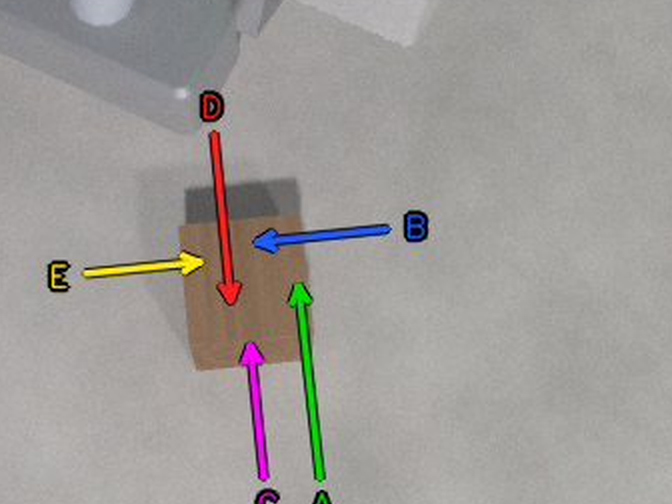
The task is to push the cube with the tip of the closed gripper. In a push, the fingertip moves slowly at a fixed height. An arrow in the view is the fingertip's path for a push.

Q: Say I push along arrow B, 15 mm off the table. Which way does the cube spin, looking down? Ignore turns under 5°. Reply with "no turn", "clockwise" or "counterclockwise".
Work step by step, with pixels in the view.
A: The push goes from [386, 229] to [257, 242].
In the view, it goes mostly left.
The center of mass is at [246, 294]. Projected to the push's height, it's at [247, 298].
The push's line passes above the center of mass.
Pushing left, above the center of mass, turns it counterclockwise.
Answer: counterclockwise
